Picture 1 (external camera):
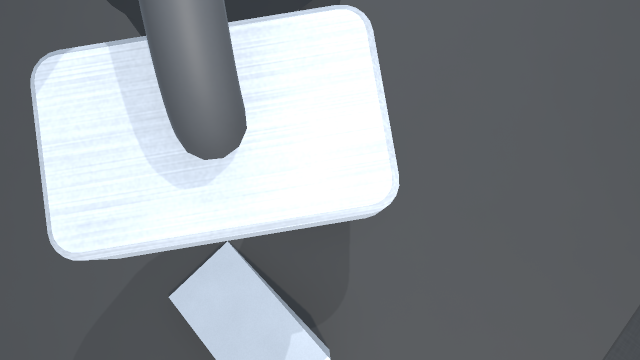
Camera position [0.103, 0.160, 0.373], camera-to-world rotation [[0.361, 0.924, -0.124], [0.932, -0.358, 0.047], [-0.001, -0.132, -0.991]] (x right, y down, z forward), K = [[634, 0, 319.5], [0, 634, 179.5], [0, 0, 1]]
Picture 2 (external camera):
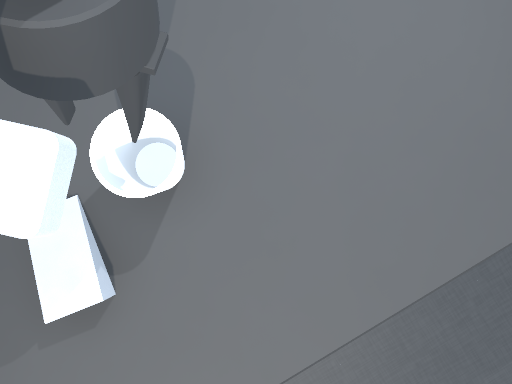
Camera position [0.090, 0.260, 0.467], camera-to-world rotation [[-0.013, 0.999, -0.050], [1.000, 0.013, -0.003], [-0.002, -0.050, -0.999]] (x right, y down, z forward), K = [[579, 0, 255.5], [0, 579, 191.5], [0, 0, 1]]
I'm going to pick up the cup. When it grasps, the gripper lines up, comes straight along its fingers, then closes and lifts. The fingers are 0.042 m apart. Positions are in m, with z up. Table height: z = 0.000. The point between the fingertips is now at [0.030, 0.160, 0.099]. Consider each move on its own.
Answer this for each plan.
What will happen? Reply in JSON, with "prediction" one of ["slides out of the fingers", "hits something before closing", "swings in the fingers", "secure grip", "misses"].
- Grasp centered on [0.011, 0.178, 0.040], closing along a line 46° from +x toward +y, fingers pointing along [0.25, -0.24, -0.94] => {"prediction": "hits something before closing"}
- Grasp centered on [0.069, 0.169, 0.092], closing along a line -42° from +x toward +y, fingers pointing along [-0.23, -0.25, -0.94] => {"prediction": "misses"}
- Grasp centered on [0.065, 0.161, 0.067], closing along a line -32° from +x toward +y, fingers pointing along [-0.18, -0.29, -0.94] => {"prediction": "secure grip"}
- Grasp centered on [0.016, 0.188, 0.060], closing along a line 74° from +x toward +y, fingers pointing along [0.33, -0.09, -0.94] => {"prediction": "slides out of the fingers"}
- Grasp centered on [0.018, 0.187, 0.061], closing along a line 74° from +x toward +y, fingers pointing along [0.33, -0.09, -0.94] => {"prediction": "slides out of the fingers"}
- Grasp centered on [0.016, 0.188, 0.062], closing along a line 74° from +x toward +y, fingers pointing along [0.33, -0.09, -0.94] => {"prediction": "slides out of the fingers"}
